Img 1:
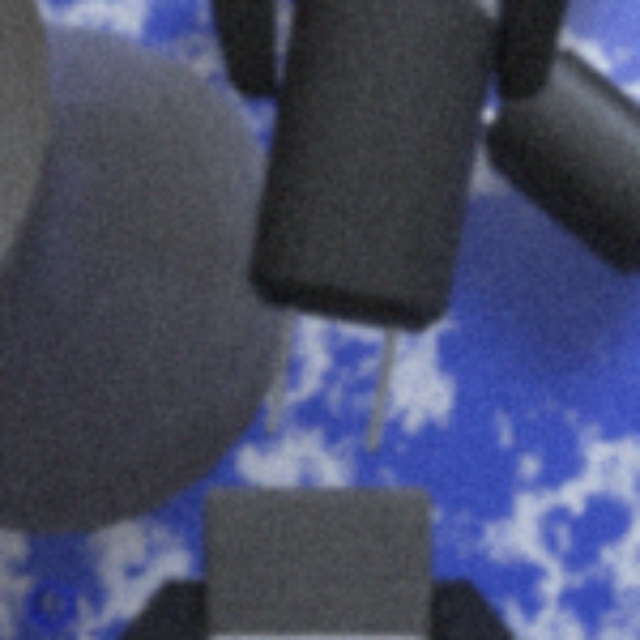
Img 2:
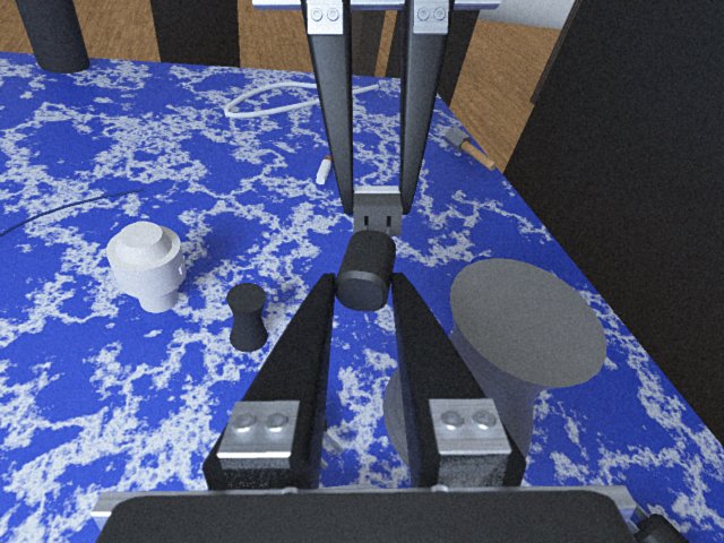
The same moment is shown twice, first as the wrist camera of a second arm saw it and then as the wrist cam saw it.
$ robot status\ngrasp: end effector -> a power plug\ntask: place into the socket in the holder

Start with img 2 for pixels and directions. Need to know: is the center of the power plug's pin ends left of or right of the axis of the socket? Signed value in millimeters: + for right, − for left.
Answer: -1

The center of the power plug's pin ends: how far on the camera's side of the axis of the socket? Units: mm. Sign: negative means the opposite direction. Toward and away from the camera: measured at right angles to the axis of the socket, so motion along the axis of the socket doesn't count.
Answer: -3

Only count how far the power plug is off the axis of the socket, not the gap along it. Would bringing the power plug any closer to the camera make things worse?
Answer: No

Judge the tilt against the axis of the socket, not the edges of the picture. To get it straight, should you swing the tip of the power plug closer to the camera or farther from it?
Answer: farther

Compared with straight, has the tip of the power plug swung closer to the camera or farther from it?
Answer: closer

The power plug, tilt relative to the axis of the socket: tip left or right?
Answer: right

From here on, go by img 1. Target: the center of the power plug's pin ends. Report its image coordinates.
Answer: (320, 443)

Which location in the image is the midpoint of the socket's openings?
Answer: (317, 492)

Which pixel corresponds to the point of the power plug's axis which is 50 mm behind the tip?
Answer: (394, 34)

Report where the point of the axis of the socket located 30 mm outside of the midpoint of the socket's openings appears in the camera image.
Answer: (317, 243)

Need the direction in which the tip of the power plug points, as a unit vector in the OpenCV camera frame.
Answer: [-0.18, 0.98, 0.13]

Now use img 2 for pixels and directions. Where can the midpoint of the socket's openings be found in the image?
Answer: (377, 221)

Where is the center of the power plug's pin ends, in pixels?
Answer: (377, 231)

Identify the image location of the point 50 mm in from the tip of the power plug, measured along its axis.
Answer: (361, 289)

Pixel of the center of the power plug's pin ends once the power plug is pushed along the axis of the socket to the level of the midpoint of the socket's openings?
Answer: (377, 226)

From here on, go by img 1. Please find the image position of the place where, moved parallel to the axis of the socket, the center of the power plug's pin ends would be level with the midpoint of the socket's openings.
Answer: (320, 490)
